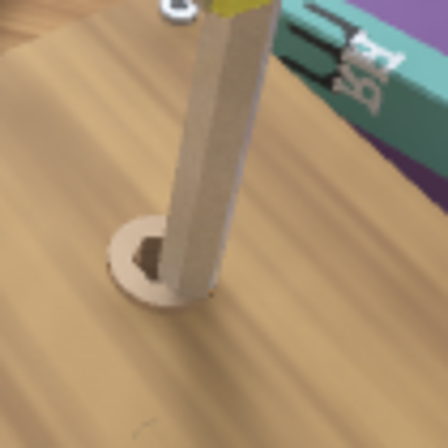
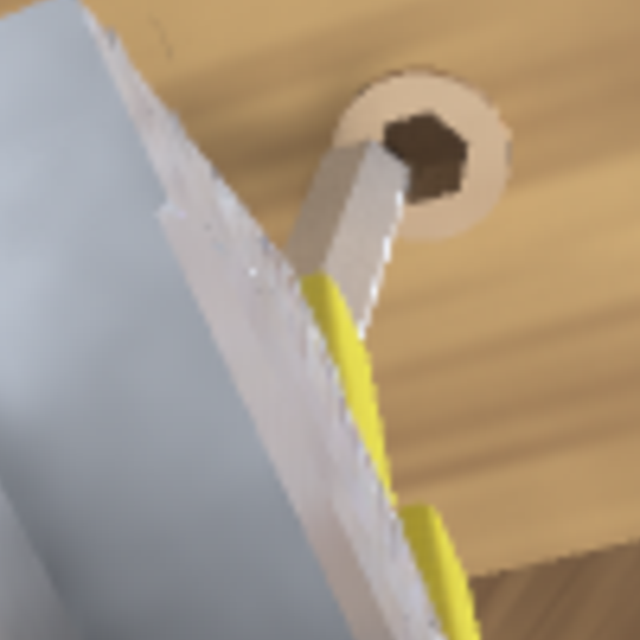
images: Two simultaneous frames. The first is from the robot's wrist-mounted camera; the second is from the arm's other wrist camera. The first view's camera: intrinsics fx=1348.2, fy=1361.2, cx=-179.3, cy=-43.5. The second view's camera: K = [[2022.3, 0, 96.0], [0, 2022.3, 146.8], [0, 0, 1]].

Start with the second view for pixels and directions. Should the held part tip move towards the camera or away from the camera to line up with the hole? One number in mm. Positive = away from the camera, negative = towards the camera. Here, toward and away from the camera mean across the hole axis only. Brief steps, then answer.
The second view: tip at (363, 181), hole at (419, 158)
The first view: tip at (187, 277), hole at (163, 259)
Let g be the gap along the axis, d the offset away from the second view's camera, and s the offset to the right in the second view
s ≈ -3.1 mm
In the second view it looks 2.6 mm out along the axis: 0.33 g + 0.94 d + 0.03 s = 2.6
In the first view it looks -1.2 mm out along the axis: 0.6 g + 0.13 d + 0.79 s = -1.2
Solving: g = 1.6 mm, d = 2.3 mm
Final answer: -2.3
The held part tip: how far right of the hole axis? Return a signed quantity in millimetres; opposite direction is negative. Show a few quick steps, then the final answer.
Tip at (363, 181), hole at (419, 158)
Gap along the axis ≈ 1.6 mm
Pushed straight in, it lands at (366, 174)
Its miss has a component of 46.4 px left
Scale that way ≈ 14.77 px/mm
Offset = 46.4 / 14.77 = 3.1 mm
Final answer: -3.1
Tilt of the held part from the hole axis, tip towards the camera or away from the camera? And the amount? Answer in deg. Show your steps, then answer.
Tip at (363, 181)
10 mm back along its center line: (344, 232)
If it were straight, that would be at (344, 232)
The difference has a component of 0.0 px away from the camera
At about 14.65 px/mm, that's 0.0 / 14.65 = 0.0 mm
Its rear end leans asin(0.0 / 10) = 0° that way
Final answer: 0°
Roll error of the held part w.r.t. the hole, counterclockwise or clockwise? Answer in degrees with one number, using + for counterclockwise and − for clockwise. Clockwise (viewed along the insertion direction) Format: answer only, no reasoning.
0
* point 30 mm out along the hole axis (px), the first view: (198, 70)
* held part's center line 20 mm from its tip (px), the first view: (212, 155)
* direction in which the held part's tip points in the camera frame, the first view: [0.06, 0.75, 0.66]
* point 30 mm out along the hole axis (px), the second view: (369, 331)
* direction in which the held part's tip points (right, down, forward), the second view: [0.24, -0.31, 0.92]
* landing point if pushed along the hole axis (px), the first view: (185, 285)
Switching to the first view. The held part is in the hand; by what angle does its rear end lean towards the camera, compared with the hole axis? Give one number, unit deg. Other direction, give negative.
0
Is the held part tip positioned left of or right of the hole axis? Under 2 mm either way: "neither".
right
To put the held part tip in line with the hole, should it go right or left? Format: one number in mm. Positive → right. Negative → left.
-2.8
